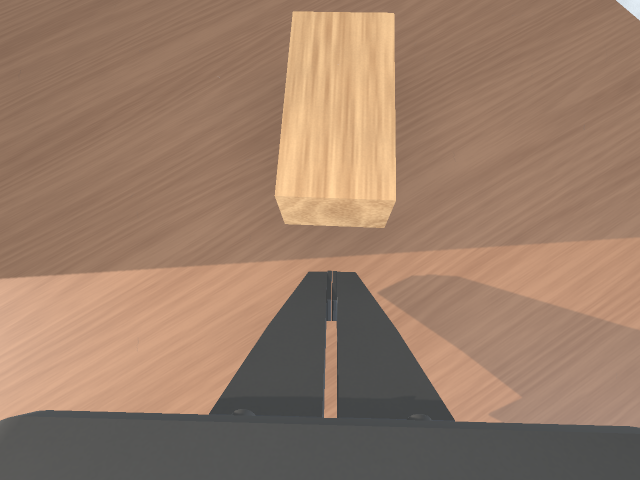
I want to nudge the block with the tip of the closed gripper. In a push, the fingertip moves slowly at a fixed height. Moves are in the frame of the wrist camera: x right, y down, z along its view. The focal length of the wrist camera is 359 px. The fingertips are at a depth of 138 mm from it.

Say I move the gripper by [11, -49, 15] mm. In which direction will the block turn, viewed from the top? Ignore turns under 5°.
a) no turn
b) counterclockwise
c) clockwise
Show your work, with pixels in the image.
The push goes from [332, 280] to [356, 162].
In the image, it goes mostly up.
The center of mass is at [338, 120].
The push's line passes right of the center of mass.
Pushing up, right of the center of mass, turns it counterclockwise.
Answer: b
